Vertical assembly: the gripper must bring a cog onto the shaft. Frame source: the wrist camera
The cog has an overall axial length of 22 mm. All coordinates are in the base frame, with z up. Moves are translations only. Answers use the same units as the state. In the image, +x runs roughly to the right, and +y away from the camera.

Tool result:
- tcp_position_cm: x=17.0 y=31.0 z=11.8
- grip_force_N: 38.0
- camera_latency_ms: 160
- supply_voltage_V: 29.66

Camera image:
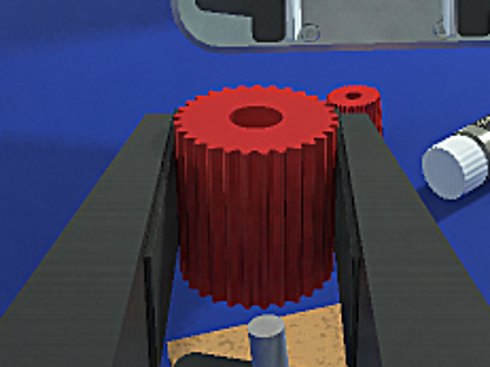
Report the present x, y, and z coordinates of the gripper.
x=17.0 y=31.0 z=11.8

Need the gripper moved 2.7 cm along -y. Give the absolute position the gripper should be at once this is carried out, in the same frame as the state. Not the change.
x=17.0 y=28.3 z=11.8
